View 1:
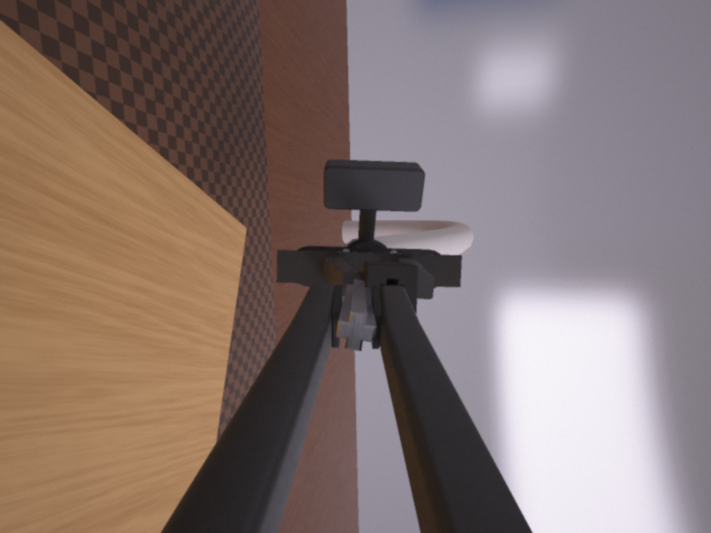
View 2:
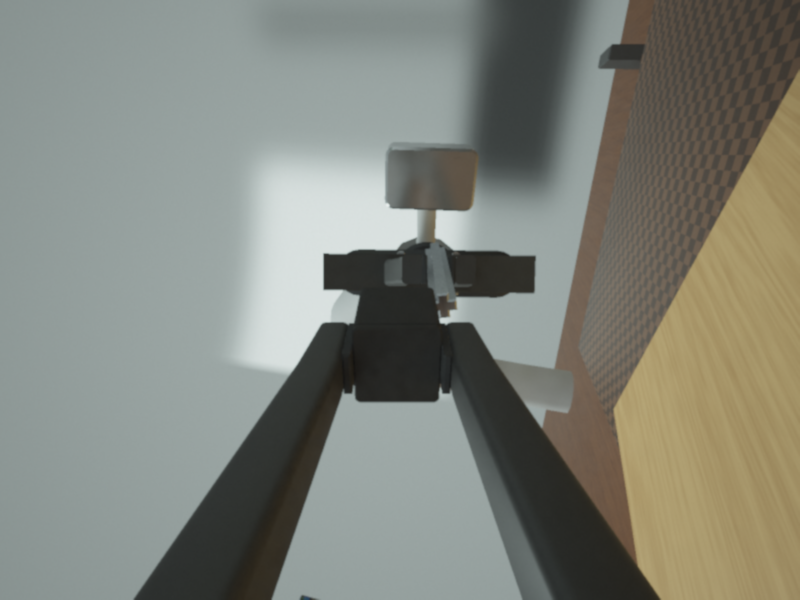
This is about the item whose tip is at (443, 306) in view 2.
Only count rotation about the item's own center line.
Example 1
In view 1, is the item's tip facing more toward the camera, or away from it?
away
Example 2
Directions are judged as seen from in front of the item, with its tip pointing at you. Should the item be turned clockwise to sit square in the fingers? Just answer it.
yes
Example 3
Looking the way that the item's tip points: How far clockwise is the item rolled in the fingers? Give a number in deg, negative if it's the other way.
7
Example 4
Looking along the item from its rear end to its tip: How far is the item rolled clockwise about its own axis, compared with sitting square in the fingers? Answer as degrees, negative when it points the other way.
7
